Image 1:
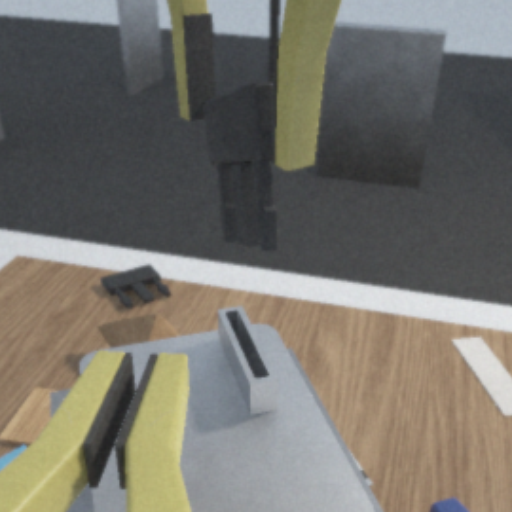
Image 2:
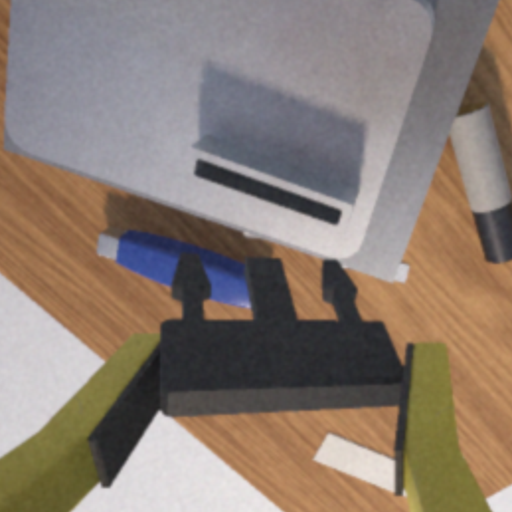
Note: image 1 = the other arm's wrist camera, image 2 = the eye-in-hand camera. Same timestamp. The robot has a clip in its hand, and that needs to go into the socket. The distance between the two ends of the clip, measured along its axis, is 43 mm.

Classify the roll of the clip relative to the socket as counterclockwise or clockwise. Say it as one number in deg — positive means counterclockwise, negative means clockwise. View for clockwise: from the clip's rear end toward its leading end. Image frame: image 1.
+8

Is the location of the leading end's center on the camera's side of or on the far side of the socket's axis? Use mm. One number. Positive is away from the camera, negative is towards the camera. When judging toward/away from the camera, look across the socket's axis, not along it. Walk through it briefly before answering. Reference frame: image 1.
Image 1: leading end at (249, 245), socket at (245, 341)
Image 2: leading end at (262, 264), socket at (269, 193)
Let g be the gap along the axis, d the offset away from image 1's camera, and s the offset to the right in image 1
s ≈ 1.3 mm
In image 1 it looks 29.3 mm out along the axis: 0.8 g + 0.61 d = 29.3
In image 2 it looks 7.6 mm across the axis (right is positive): 1.0 d + 0.08 s = 7.6
Solving: g = 30.9 mm, d = 7.5 mm
=> +7.5

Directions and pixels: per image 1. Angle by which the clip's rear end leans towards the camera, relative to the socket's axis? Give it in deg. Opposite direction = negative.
-21

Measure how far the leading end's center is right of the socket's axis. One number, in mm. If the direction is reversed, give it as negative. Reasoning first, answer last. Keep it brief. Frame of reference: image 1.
Leading end at (249, 245), socket at (245, 341)
Gap along the axis ≈ 31.1 mm
Pushed straight in, it lands at (249, 328)
Its miss has a component of 3.8 px right
Scale that way ≈ 3.02 px/mm
Offset = 3.8 / 3.02 = 1.3 mm
=> +1.3

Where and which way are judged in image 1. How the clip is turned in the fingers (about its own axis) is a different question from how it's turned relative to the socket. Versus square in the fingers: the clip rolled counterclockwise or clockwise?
clockwise

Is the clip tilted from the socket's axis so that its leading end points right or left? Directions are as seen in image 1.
right

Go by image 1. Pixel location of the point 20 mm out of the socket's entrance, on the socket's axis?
(245, 289)

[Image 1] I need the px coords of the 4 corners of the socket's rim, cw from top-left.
(224, 312), (237, 309), (269, 376), (255, 379)

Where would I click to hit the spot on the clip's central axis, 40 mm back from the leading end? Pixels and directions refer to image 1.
(236, 105)

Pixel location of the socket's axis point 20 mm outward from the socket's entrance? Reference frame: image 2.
(247, 221)

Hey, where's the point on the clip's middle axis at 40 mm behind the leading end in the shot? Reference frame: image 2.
(290, 386)

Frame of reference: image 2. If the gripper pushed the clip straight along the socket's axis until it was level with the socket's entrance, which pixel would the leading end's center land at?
(292, 214)
